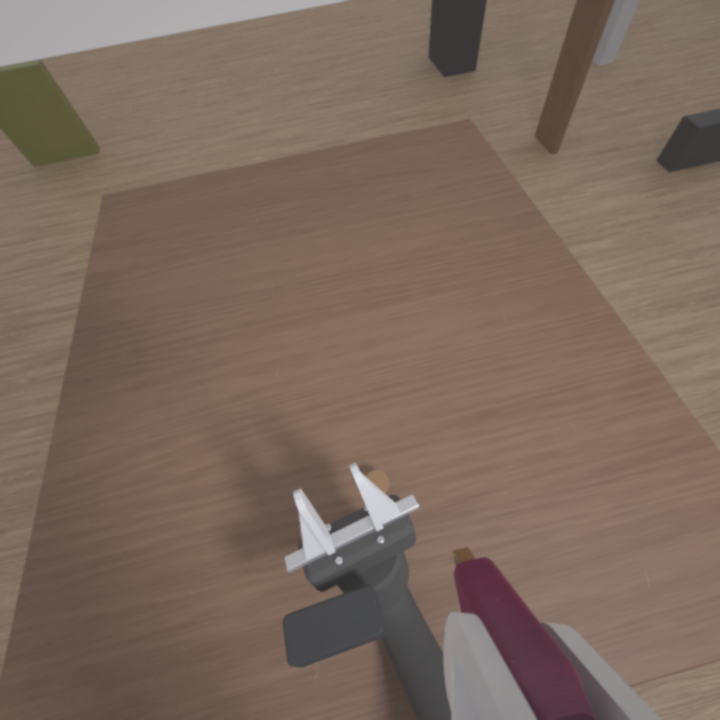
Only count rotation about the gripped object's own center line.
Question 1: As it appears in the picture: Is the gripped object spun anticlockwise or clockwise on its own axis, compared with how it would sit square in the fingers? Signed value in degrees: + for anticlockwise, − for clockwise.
18
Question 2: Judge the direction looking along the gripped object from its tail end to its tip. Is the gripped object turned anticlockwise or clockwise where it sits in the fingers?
Anticlockwise
